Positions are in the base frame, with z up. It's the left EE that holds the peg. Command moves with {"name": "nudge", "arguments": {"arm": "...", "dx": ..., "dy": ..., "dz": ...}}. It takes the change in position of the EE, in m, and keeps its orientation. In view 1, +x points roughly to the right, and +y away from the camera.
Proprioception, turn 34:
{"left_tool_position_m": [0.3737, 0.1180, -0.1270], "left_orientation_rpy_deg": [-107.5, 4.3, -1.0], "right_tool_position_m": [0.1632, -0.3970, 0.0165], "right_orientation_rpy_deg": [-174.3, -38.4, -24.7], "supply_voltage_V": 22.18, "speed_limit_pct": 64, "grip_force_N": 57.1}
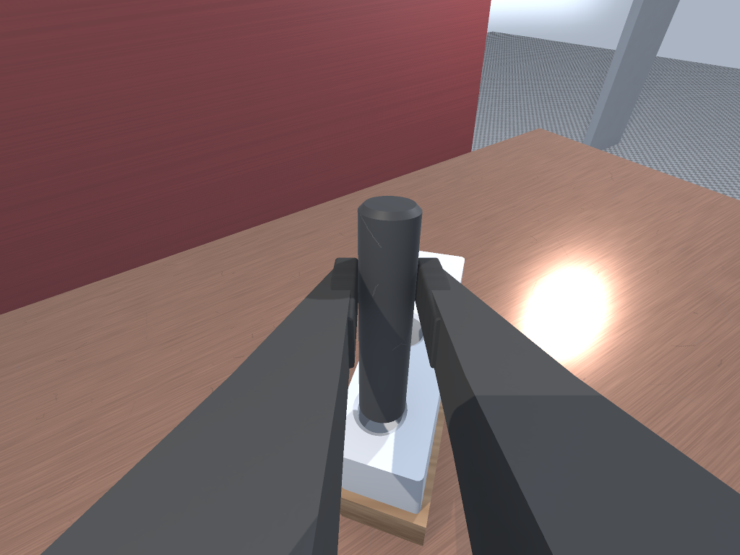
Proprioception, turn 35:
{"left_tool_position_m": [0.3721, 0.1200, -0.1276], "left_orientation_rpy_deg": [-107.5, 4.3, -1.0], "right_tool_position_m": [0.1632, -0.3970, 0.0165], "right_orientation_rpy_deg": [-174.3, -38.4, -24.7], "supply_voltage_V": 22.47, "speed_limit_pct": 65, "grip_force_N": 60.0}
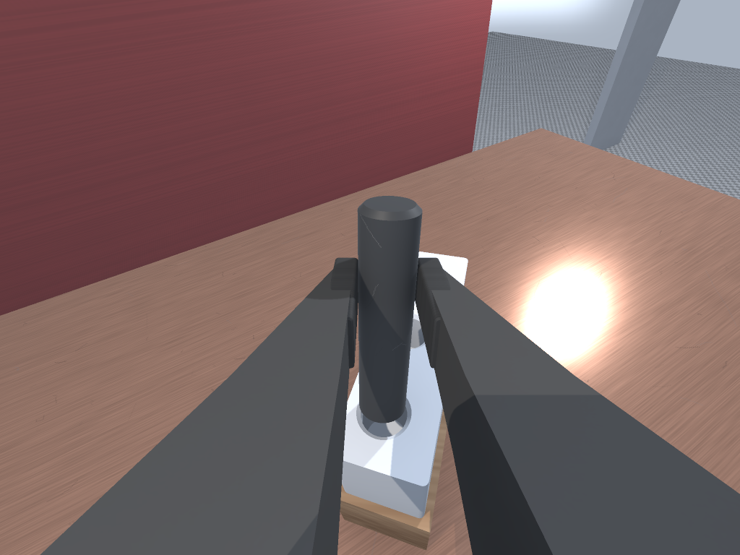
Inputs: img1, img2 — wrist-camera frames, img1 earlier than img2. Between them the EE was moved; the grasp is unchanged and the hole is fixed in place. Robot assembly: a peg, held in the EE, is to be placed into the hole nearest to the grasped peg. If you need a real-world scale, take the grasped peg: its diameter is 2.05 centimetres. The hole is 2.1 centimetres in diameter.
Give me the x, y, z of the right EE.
[0.1632, -0.3970, 0.0165]
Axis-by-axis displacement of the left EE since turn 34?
[-0.0016, 0.0020, -0.0006]
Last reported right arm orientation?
[-174.3, -38.4, -24.7]
